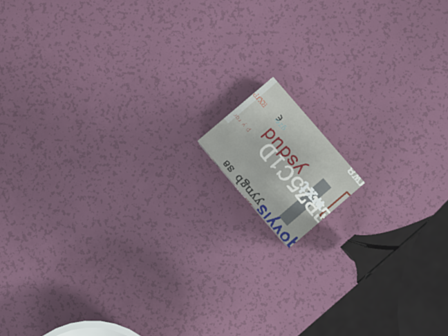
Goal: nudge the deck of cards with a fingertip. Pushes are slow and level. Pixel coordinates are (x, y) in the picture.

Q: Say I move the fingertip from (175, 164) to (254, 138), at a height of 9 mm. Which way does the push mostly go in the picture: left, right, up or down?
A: right

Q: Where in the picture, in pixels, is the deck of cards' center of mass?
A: (279, 163)

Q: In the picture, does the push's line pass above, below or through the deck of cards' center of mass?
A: Above it

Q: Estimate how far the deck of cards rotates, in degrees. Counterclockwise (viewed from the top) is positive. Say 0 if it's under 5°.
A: -28
